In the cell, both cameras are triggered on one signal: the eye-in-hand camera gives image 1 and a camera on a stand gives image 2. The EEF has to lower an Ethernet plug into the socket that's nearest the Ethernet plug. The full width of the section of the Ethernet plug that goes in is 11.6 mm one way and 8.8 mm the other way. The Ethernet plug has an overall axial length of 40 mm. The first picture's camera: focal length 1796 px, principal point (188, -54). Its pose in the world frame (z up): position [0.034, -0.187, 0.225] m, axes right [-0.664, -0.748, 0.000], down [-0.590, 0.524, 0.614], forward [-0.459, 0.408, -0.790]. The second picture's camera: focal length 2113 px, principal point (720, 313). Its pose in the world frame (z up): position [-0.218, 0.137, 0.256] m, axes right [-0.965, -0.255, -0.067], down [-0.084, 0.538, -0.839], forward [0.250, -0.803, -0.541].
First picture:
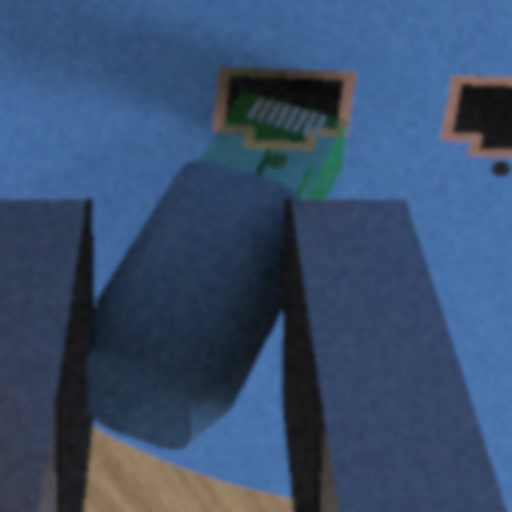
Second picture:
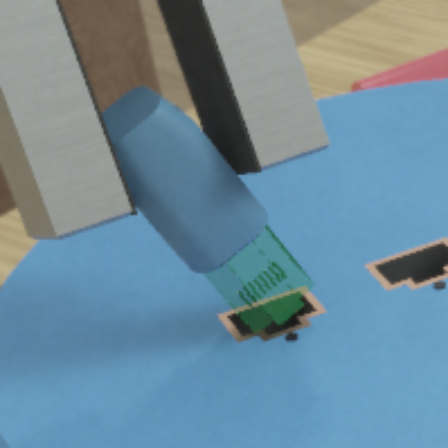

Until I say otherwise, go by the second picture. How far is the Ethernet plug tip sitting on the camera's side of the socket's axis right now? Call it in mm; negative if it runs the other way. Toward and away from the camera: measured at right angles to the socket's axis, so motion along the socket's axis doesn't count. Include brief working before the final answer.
The second picture: tip at (278, 302), socket at (271, 313)
The first picture: tip at (293, 128), socket at (283, 102)
Let g be the gap along the axis, d the offset away from the second picture's camera, and s the offset to the right in the second picture
s ≈ 1.3 mm
In the second picture it looks 1.5 mm out along the axis: 0.86 g + 0.52 d = 1.5
In the first picture it looks 2.8 mm out along the axis: 0.68 g - 0.68 d + 0.27 s = 2.8
Solving: g = 2.4 mm, d = -1.2 mm
=> 1.2
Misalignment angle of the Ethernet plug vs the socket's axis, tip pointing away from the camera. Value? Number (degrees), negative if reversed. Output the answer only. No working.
4
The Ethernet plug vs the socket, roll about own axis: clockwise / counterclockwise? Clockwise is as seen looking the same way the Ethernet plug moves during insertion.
Counterclockwise
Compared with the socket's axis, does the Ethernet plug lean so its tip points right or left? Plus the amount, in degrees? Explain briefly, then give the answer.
Tip at (278, 302)
30 mm back along its center line: (165, 165)
If it were straight, that would be at (241, 129)
The difference has a component of 81.6 px left
At about 7.06 px/mm, that's 81.6 / 7.06 = 11.6 mm
Its tail end leans asin(11.6 / 30) = 23° that way, so its tip points right
=> 23 deg right
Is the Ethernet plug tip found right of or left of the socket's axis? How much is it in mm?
1.3 mm right
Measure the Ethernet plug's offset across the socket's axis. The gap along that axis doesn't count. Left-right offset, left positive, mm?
-1.3 mm
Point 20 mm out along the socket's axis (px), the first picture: (292, 242)
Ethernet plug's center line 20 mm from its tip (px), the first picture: (222, 252)
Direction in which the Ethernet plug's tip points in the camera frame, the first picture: [0.39, -0.53, 0.76]
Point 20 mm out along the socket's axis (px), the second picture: (247, 201)
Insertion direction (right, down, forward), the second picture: [0.07, 0.84, 0.54]
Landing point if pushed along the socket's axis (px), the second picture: (281, 315)
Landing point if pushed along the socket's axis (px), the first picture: (292, 112)
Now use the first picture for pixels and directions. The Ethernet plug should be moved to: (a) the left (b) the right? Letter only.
a
